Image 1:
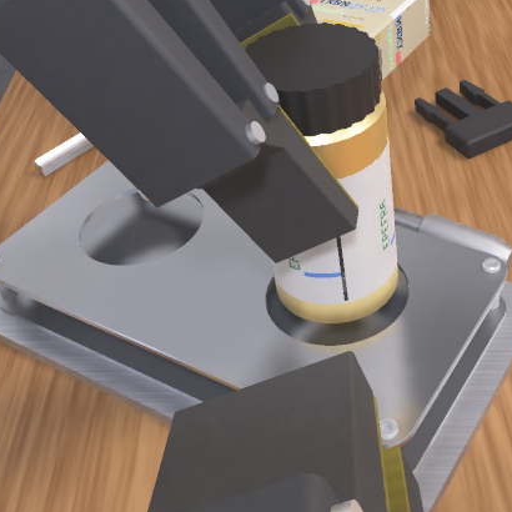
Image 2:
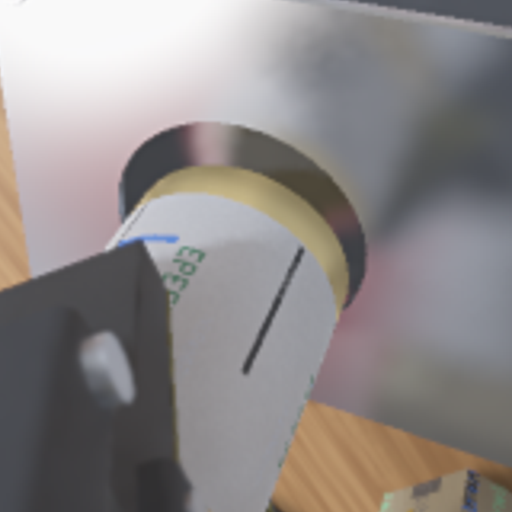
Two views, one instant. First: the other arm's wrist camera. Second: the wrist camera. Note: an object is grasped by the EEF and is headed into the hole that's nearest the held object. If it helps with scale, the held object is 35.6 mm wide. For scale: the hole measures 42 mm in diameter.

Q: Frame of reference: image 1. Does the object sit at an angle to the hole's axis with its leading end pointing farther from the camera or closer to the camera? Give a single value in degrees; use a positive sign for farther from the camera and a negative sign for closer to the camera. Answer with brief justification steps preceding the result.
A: If it were straight, the object would be seen about 47° from end-on
It's seen about 47° from end-on
Its rear end leans 47 - 47 = 0°
Answer: 0

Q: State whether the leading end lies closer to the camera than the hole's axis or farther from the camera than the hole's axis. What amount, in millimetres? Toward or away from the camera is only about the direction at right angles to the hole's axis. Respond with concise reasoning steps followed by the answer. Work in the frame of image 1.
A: Image 1: leading end at (337, 283), hole at (336, 291)
Image 2: leading end at (241, 251), hole at (235, 235)
Let g be the gap along the axis, d the offset away from image 1's camera, and s the offset to the right in image 1
s ≈ 0.6 mm
In image 1 it looks 2.2 mm out along the axis: 0.72 g + 0.69 d = 2.2
In image 2 it looks 2.1 mm across the axis (right is positive): 0.83 d - 0.56 s = 2.1
Solving: g = 0.2 mm, d = 2.9 mm
Answer: 2.9 mm farther
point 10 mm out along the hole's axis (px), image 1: (333, 265)
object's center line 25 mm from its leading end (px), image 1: (328, 217)
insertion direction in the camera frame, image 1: [0.11, 0.78, 0.62]
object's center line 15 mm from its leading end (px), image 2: (207, 313)
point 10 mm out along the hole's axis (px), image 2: (212, 275)
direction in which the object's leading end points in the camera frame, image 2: [0.41, -0.56, 0.72]
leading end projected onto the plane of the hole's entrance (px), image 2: (241, 250)
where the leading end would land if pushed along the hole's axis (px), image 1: (337, 284)

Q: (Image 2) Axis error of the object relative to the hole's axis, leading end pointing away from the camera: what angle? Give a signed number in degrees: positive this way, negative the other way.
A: 0
